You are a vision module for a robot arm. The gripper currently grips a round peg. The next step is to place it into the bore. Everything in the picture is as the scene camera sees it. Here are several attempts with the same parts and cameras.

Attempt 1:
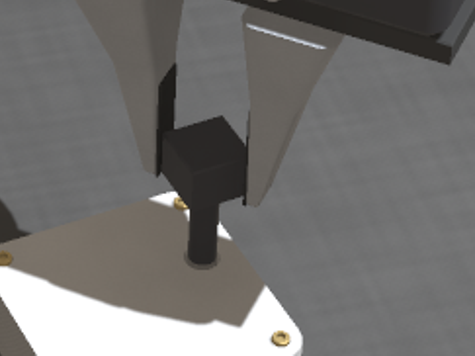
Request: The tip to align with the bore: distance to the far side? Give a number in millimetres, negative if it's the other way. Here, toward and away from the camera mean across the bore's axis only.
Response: 0.0
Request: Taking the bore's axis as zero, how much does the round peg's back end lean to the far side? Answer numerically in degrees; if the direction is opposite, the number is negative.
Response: 0
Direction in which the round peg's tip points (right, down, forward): [-0.02, 0.86, 0.50]

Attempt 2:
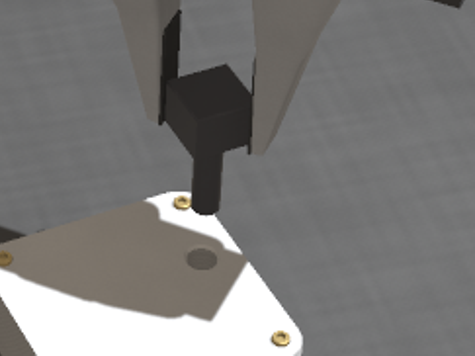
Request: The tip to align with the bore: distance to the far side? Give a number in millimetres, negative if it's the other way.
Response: 0.2
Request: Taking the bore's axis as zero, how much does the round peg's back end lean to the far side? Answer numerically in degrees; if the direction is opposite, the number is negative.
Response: 0
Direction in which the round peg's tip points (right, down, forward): [-0.02, 0.86, 0.50]
